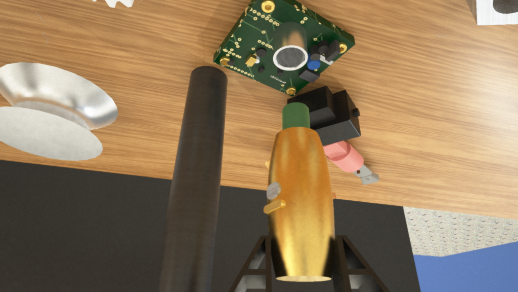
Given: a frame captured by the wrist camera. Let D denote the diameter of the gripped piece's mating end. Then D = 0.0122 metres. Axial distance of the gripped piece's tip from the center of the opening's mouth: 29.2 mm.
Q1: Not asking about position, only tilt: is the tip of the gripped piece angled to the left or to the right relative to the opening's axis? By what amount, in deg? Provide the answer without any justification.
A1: 0°

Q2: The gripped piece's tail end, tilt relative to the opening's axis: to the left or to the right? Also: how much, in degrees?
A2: 0°

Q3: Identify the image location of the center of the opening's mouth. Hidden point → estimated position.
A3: (290, 58)

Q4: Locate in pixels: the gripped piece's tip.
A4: (295, 109)

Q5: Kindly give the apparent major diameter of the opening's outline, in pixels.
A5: 28

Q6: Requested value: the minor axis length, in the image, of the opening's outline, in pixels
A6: 20

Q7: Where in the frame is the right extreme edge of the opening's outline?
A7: (304, 57)

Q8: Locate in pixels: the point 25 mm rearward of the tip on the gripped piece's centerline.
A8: (297, 159)

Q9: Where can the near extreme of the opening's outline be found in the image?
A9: (289, 48)

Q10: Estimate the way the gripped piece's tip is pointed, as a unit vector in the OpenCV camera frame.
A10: [0.02, -0.88, 0.48]

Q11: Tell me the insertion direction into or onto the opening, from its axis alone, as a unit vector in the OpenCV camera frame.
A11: [0.02, -0.88, 0.48]

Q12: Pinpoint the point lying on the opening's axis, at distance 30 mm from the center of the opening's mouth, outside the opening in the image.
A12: (292, 108)

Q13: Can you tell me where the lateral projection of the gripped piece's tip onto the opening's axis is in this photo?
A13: (292, 107)

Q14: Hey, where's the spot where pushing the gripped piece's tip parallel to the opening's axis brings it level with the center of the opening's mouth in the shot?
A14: (293, 61)

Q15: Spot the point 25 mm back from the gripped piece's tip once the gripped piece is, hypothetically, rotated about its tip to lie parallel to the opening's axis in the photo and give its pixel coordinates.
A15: (297, 159)
